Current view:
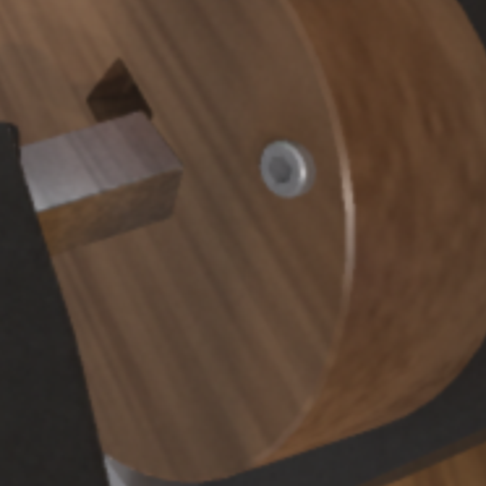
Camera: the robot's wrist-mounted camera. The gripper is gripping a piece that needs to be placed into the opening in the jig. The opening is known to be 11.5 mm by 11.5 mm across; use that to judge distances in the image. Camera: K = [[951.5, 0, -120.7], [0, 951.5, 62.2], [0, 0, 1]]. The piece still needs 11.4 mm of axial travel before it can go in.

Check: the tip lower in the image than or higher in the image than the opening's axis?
lower

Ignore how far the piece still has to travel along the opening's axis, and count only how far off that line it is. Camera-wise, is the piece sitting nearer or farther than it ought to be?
nearer

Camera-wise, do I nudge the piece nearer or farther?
farther

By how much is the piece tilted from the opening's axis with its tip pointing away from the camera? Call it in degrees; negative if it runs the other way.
-15.4

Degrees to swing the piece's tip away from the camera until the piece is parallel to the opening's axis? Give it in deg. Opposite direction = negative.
+15.4

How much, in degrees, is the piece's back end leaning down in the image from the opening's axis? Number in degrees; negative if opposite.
+9.2

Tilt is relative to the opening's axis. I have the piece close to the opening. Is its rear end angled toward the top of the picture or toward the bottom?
Bottom

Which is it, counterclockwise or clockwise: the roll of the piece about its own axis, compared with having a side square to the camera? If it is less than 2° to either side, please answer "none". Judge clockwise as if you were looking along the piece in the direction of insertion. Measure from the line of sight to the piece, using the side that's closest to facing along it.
counterclockwise

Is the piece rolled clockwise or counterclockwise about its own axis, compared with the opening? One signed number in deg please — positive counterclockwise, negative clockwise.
+12.4

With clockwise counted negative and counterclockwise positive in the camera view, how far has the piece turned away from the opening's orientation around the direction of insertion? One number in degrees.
+12.4°

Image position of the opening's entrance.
(118, 107)

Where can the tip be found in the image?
(159, 163)

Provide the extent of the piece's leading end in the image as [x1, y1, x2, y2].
[137, 114, 184, 212]

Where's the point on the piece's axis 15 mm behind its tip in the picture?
(51, 196)

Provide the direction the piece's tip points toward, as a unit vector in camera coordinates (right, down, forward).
[0.95, -0.26, 0.19]

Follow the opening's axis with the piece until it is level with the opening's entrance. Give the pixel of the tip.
(226, 153)
